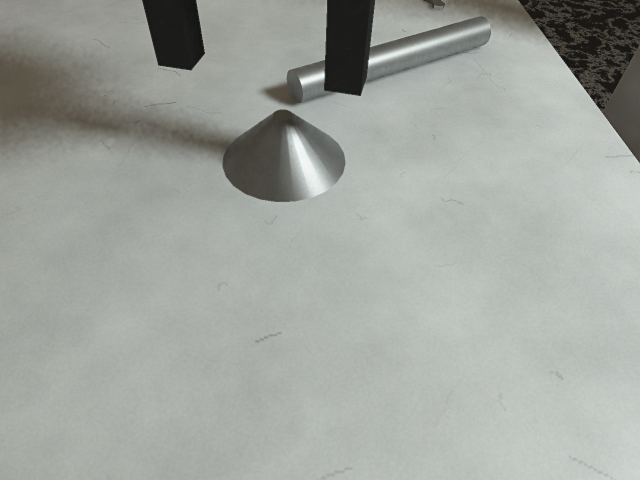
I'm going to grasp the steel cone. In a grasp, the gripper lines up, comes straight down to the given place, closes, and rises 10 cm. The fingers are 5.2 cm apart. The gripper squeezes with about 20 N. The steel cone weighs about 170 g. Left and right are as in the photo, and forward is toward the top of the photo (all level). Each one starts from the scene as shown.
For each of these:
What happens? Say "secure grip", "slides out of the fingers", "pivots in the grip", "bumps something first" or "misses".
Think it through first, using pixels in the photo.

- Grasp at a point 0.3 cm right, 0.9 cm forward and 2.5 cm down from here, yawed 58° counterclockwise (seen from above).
Open fingertips: [226, 139] and [317, 92]
Their height above the table: 1.7 cm
Way in: clear.
The fingers overlap it by 0.6 cm from their tips.
They meet a corner or a slope.
That's too steep for friction to hold.
Answer: slides out of the fingers

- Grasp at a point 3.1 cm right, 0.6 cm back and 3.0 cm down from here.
Open fingertips: [280, 136] and [400, 156]
Their height above the table: 1.2 cm
Way in: a finger hits the steel cone at [278, 110].
Answer: bumps something first
